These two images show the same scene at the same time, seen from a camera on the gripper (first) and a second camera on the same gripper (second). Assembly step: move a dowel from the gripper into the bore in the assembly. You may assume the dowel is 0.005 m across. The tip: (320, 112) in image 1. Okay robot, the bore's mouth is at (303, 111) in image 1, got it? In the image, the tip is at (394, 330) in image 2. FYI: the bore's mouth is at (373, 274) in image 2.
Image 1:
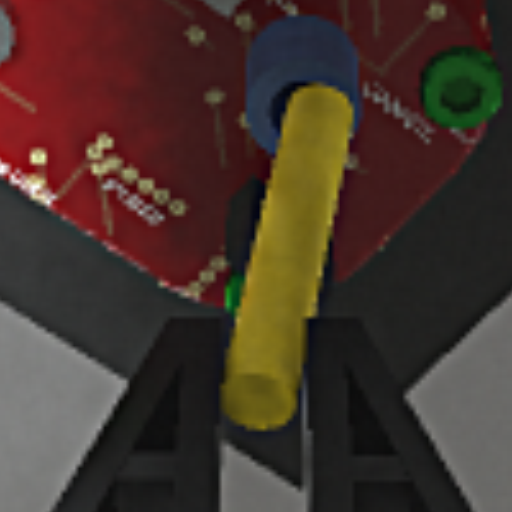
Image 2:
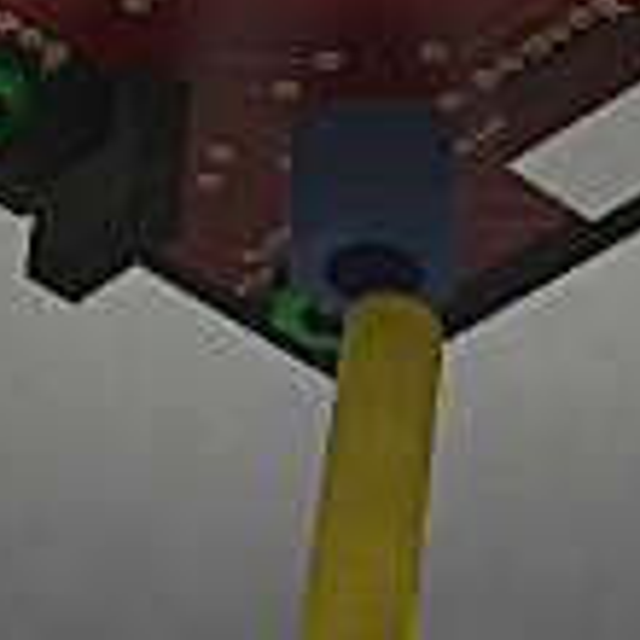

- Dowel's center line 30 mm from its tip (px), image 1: (258, 392)
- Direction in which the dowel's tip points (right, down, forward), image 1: [0.16, -0.72, 0.68]
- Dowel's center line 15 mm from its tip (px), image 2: (358, 602)
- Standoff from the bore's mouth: 2.2 mm
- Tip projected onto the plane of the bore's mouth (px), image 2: (393, 290)
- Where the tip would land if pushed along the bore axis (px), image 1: (319, 98)
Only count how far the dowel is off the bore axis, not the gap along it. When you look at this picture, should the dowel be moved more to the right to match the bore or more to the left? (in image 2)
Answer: left
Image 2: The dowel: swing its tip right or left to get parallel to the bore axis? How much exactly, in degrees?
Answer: Left, 7 deg
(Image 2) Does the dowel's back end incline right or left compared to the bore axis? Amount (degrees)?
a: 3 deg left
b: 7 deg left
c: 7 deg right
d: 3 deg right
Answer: b
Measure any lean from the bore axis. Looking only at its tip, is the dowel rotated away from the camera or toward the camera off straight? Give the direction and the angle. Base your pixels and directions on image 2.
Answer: Away from the camera, 9°
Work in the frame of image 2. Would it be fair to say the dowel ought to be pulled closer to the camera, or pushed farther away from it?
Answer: pulled
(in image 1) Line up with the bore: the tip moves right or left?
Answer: Left
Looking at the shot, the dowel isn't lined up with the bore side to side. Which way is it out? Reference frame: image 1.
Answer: Right
